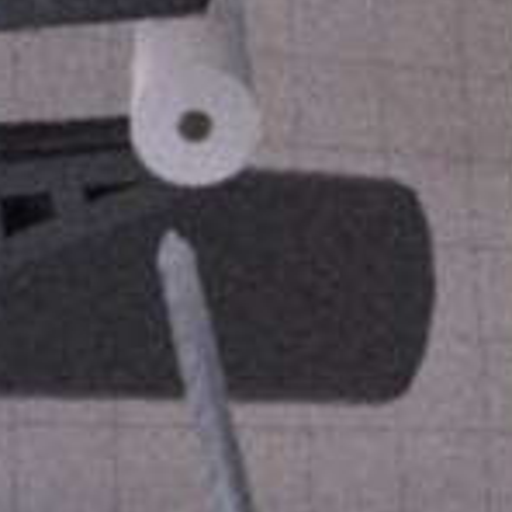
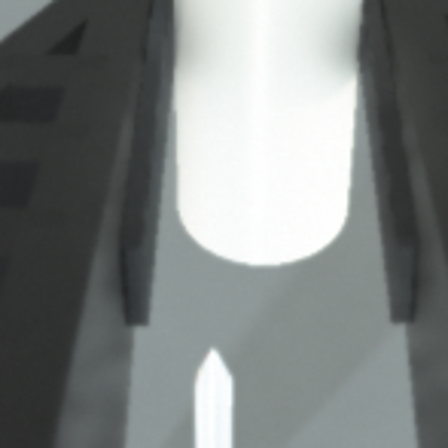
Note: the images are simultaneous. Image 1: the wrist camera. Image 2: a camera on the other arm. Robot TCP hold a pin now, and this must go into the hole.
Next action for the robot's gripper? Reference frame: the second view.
Swing the pin's back end 5° toward the camera, pivoting on its tip. Shift the pin 0.003 m right and 0.002 m away from the camera. Then push it straight in.
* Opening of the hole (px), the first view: (195, 126)
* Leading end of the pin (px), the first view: (170, 232)
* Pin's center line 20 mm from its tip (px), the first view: (202, 375)
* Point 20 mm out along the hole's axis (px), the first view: (201, 243)
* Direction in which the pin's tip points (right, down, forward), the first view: [-0.17, -0.49, 0.86]
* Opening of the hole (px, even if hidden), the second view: (262, 201)
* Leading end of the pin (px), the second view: (212, 350)
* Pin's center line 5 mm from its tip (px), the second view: (212, 389)
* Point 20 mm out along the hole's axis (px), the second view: (257, 395)
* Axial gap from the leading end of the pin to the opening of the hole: 0.012 m
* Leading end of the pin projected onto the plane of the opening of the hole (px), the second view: (211, 231)
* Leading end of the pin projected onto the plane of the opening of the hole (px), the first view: (169, 165)
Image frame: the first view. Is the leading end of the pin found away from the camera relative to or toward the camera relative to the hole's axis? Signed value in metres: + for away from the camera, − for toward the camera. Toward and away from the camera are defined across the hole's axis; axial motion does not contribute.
0.003
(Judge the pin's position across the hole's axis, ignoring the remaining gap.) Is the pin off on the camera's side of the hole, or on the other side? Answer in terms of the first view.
the other side
